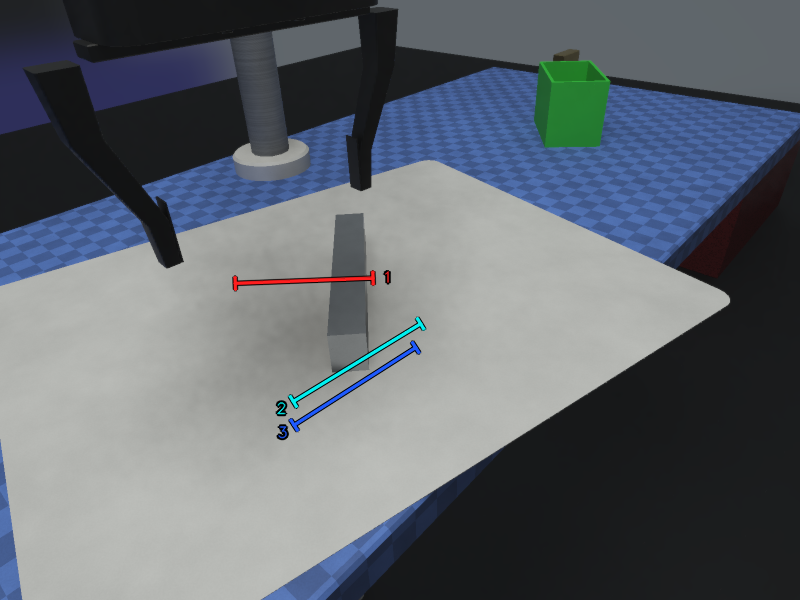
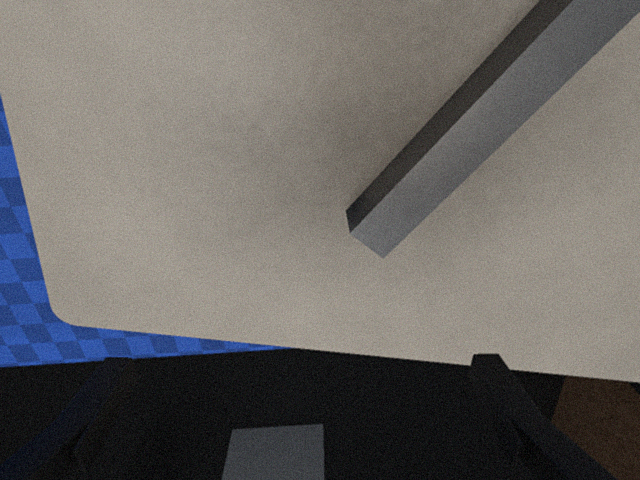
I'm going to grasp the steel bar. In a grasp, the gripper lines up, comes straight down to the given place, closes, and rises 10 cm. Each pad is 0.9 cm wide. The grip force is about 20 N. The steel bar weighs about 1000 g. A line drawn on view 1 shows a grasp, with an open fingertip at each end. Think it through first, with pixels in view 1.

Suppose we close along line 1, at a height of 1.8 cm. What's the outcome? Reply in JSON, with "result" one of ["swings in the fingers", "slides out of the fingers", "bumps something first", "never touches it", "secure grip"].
Open fingertips: [235, 283] and [373, 278]
Way in: clear.
The fingers overlap it by 1.3 cm from their tips.
Width at the pads: 2.4 cm
Once gripped, the pads press on it head-on.
Weight: about 1000 g
Center of mass: [350, 281], 0.1 cm horizontally from the middle of where it's gripped
The pads can hold that.
Answer: {"result": "secure grip"}
